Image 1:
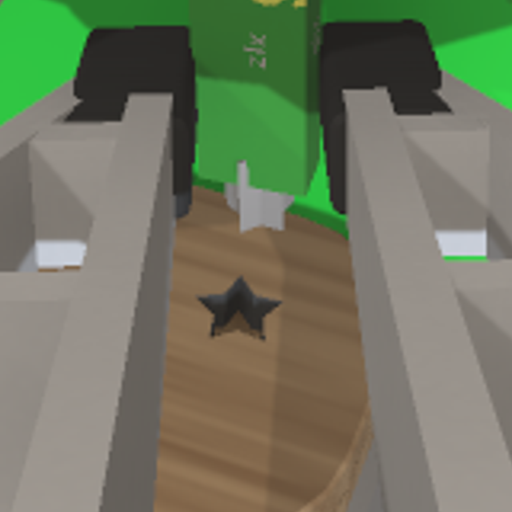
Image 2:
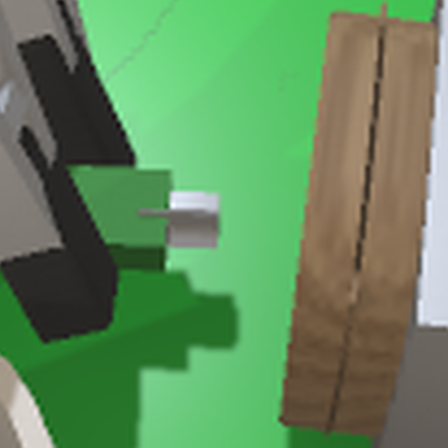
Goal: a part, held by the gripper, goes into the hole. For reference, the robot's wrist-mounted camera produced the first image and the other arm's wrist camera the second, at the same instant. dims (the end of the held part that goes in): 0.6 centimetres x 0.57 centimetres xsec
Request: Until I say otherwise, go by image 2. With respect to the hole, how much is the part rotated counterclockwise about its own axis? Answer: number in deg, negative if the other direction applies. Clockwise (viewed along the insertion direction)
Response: 4
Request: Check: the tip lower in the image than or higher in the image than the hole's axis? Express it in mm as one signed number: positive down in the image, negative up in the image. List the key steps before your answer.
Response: Tip at (218,223), hole at (305,214)
Gap along the axis ≈ 8.7 mm
Pushed straight in, it lands at (302,234)
Its miss has a component of 19.8 px down in the image
Scale that way ≈ 9.79 px/mm
Offset = 19.8 / 9.79 = 2.0 mm
Answer: 2.0
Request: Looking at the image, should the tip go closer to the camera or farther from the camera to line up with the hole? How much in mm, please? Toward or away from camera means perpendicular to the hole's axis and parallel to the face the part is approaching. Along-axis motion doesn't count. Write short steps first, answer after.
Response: Image 2: tip at (218,223), hole at (305,214)
Image 1: tip at (260,211), hole at (238,310)
Let g be the gap along the axis, d the offset away from image 2's camera, and s the offset downward in image 2
s ≈ 2.0 mm
In image 2 it looks 8.7 mm out along the axis: 1.0 g = 8.7
In image 1 it looks 1.4 mm across the axis (right is positive): 0.74 d - 0.67 s = 1.4
Solving: g = 8.7 mm, d = 3.7 mm
Answer: Closer, 3.7 mm
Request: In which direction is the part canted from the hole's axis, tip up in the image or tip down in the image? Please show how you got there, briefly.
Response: Tip at (218,223)
10 mm back along its center line: (122,218)
If it were straight, that would be at (123,212)
The difference has a component of 6.2 px down in the image
At about 9.62 px/mm, that's 6.2 / 9.62 = 0.6 mm
Its tail end leans asin(0.6 / 10) = 3° that way, so its tip points up in the image
Answer: Up
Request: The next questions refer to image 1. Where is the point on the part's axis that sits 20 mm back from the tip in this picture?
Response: (256,33)
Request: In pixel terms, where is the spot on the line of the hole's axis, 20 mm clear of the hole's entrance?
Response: (248,150)
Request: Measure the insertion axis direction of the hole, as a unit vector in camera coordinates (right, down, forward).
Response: [-0.05, 0.74, 0.67]
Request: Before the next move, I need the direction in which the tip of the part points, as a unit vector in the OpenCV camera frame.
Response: [0.01, 0.76, 0.65]
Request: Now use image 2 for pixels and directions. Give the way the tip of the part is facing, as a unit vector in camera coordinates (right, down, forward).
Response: [1.00, 0.06, -0.01]
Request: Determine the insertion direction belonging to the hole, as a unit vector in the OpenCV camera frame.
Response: [0.99, 0.13, -0.03]
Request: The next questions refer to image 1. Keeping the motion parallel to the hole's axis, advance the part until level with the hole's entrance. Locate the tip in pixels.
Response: (256,277)
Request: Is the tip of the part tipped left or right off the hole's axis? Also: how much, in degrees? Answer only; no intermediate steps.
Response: Right, 4°
